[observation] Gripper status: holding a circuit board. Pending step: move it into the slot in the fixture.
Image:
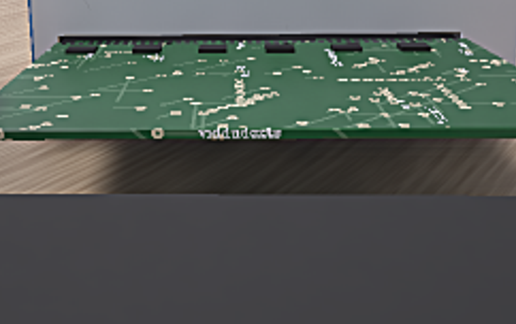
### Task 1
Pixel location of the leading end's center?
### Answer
(259, 43)
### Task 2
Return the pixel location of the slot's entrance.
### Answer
(259, 39)
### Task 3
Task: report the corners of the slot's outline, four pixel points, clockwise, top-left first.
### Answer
(67, 36), (452, 33), (452, 41), (67, 45)
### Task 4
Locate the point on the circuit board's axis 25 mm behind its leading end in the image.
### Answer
(265, 66)
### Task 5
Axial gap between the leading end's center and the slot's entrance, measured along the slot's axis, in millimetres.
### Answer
3.5 mm
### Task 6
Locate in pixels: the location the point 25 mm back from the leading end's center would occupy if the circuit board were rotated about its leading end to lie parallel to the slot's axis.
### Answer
(268, 77)
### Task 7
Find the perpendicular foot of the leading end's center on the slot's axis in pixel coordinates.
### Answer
(260, 43)
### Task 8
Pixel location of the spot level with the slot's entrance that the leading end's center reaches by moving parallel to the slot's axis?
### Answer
(258, 39)
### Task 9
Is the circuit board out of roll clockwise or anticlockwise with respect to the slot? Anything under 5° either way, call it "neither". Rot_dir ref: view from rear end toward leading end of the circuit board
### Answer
neither
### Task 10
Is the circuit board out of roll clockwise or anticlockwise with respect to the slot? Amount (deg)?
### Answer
0°
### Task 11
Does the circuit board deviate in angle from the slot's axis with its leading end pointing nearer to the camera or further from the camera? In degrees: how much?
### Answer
5° further
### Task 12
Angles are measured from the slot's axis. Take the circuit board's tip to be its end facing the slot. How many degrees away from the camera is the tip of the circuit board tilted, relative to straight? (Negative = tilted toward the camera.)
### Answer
5°
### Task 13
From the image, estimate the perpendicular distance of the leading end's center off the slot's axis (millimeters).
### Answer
0.2
